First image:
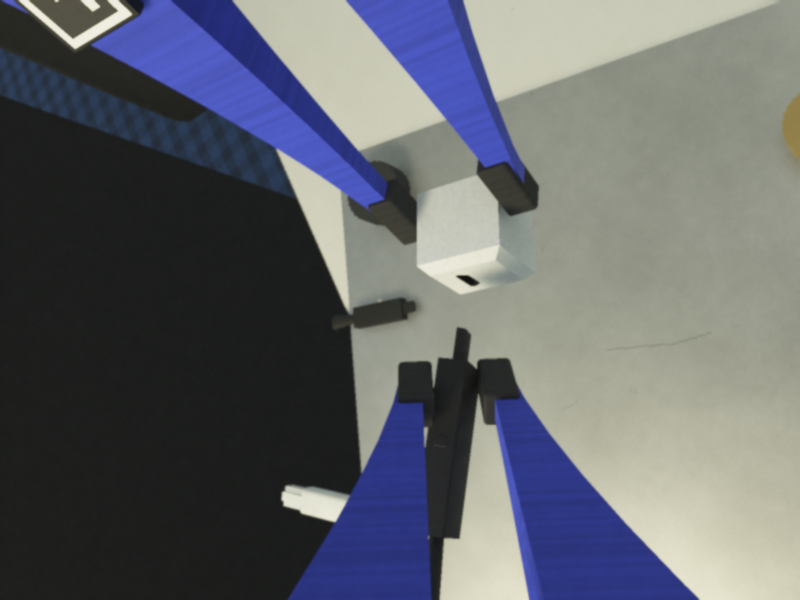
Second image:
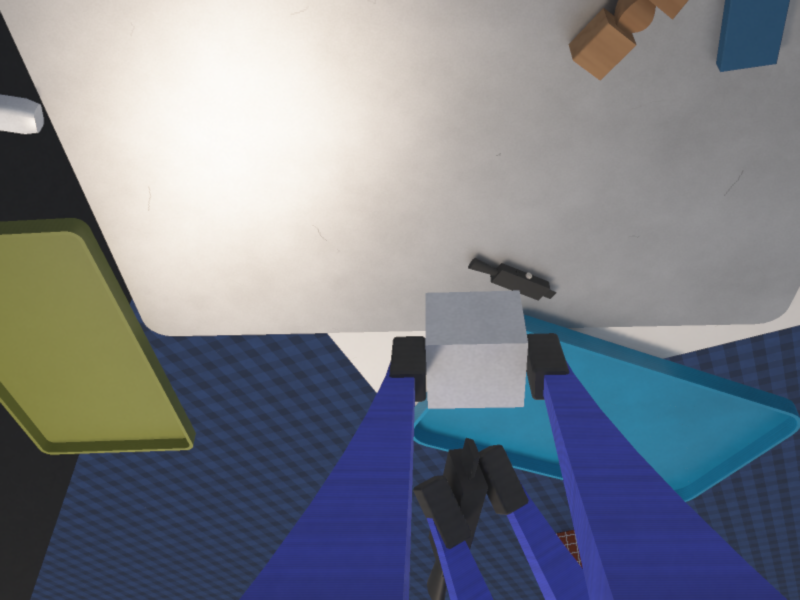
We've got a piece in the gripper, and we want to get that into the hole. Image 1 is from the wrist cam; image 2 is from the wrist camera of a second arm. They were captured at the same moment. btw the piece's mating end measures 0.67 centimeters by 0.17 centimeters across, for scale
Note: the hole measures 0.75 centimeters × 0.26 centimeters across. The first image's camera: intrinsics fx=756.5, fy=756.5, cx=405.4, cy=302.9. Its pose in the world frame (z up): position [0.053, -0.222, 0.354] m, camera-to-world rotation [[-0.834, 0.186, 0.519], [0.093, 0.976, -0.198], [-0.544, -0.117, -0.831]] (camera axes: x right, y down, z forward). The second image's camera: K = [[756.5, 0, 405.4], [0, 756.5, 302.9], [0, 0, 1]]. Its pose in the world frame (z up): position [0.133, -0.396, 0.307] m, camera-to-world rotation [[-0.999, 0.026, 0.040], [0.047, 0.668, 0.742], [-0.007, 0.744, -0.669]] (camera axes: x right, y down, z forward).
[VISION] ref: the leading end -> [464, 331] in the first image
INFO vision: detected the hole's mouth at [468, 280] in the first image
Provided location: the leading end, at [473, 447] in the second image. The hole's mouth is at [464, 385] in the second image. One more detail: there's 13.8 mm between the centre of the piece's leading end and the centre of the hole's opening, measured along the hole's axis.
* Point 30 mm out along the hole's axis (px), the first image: [472, 414]
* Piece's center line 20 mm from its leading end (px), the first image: [451, 427]
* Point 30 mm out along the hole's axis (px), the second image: [463, 474]
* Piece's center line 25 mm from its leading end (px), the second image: [455, 516]
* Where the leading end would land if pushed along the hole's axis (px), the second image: [474, 404]
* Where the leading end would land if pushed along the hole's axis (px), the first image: [463, 269]
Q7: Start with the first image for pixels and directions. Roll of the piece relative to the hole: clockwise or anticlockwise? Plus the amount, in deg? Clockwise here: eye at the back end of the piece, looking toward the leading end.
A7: Clockwise, 15°
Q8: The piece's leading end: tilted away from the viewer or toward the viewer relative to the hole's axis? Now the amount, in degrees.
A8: Toward, 4°
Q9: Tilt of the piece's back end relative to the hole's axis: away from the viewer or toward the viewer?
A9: Away
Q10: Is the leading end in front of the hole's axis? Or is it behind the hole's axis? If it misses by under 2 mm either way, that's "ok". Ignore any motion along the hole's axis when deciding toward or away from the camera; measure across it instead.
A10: In front
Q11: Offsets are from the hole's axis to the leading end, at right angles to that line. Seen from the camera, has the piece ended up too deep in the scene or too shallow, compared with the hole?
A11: Too shallow
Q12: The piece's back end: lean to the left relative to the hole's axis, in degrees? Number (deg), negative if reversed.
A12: 9
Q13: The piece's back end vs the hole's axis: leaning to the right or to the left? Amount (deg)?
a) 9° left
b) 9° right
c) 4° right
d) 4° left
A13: a
